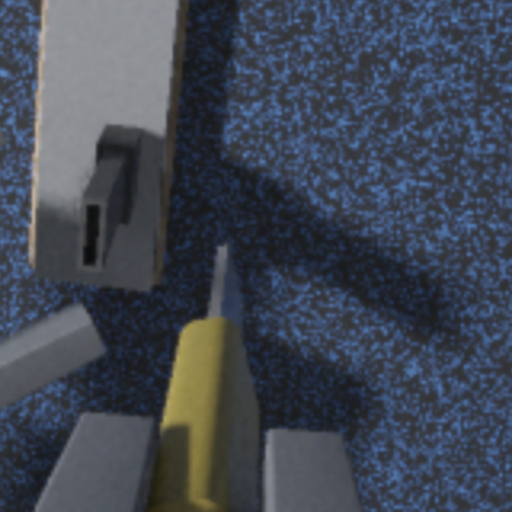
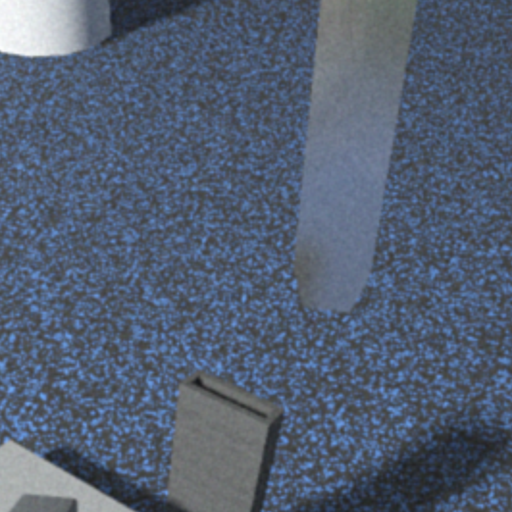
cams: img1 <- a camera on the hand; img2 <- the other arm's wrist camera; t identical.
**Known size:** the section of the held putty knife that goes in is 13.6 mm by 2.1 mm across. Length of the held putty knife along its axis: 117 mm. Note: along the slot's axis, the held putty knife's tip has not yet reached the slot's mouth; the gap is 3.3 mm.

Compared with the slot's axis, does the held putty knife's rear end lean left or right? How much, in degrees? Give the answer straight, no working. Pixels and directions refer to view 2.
Left, 5°

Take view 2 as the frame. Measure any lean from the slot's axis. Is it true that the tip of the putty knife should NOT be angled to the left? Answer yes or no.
no

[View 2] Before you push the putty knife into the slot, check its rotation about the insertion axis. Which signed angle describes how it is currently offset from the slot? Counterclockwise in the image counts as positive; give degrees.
+20°

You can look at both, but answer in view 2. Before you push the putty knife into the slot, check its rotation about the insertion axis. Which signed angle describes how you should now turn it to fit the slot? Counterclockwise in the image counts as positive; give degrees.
-20°

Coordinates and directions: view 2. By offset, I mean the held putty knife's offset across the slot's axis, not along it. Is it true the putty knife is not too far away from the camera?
No

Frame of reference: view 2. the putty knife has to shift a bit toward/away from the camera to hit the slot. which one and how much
toward, 28.3 mm

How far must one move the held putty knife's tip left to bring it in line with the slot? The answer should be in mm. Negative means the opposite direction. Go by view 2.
13.0

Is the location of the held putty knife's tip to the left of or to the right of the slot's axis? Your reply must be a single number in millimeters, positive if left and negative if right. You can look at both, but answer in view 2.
-13.0

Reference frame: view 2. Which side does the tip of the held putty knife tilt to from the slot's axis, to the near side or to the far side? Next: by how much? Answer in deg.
Near side, 1°

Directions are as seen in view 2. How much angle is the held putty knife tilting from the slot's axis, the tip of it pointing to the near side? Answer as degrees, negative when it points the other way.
1
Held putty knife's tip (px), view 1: (231, 264)
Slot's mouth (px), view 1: (91, 236)
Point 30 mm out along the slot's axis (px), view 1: (68, 293)
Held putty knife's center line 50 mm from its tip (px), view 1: (222, 354)
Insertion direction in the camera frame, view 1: [0.11, -0.44, 0.89]
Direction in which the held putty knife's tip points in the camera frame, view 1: [0.12, -0.36, 0.93]
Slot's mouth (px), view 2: (231, 396)
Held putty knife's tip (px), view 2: (326, 308)
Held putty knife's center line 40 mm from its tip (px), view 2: (357, 79)
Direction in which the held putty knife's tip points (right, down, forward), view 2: [0.01, 0.79, 0.62]
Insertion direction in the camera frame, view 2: [-0.07, 0.76, 0.65]
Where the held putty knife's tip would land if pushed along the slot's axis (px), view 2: (322, 323)
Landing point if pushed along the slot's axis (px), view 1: (232, 258)

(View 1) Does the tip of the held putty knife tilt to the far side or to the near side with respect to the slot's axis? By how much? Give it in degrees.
Far side, 5°
